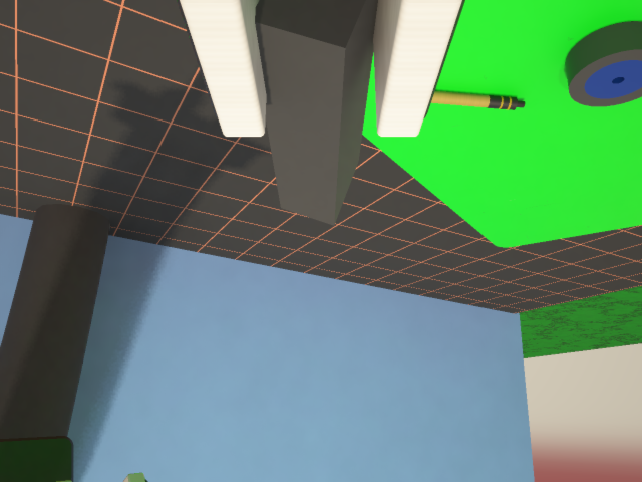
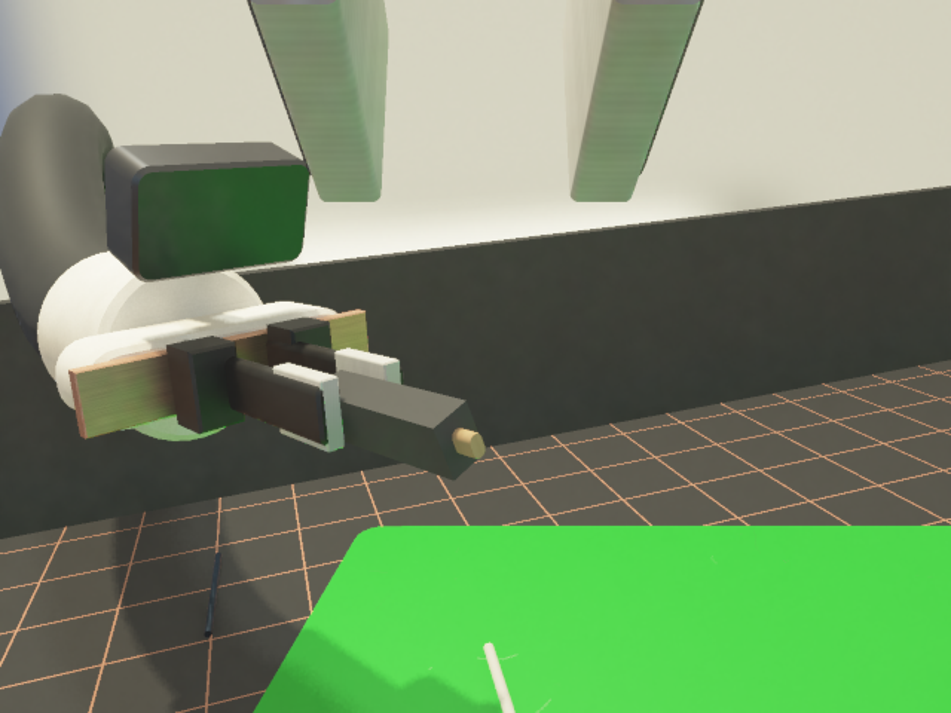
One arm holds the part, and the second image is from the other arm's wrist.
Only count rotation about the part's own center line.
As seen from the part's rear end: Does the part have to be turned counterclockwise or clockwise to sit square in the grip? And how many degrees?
20° counterclockwise
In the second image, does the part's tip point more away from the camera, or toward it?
toward
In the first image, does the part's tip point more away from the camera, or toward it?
away
